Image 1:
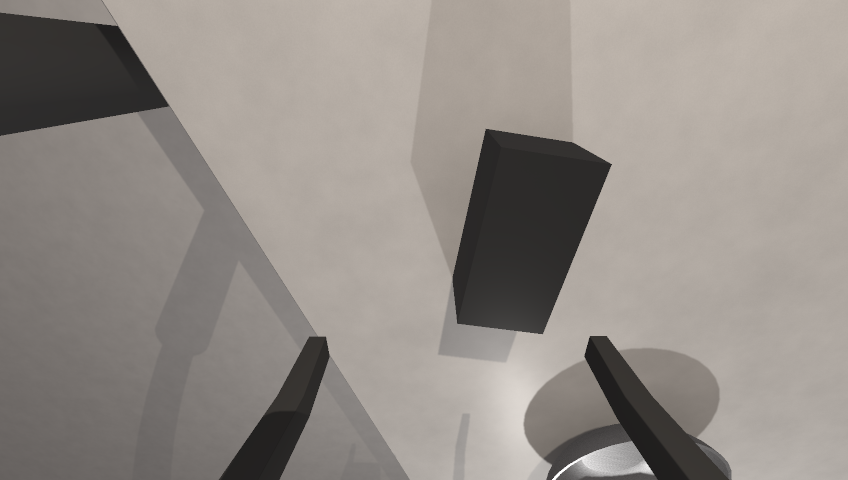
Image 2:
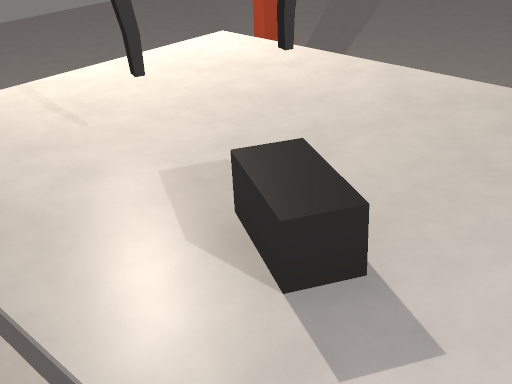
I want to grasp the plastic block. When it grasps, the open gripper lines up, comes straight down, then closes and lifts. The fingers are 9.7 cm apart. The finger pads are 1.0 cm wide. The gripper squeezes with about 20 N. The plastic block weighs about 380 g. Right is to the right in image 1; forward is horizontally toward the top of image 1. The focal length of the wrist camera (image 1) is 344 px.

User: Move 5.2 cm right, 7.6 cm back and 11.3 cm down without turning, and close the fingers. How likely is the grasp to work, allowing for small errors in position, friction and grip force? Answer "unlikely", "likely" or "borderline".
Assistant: unlikely

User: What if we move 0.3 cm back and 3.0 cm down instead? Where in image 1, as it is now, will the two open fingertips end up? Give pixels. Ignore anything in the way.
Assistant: [345, 304] and [558, 303]

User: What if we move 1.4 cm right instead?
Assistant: [364, 347] and [624, 347]
